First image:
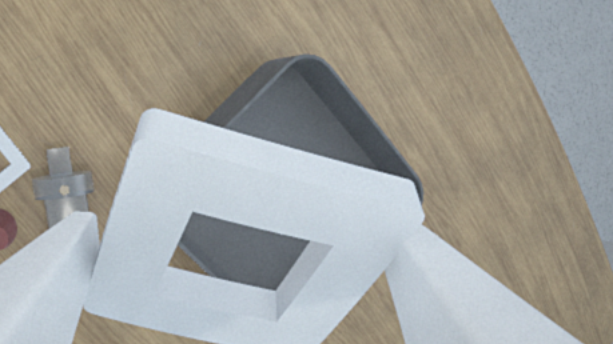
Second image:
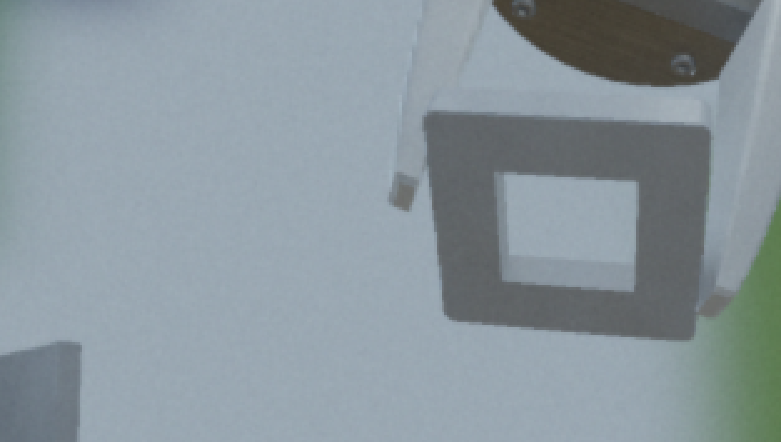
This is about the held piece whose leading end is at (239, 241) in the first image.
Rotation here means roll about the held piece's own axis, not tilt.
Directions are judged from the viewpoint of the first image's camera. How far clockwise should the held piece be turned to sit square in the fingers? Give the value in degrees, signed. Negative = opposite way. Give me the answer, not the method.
-20
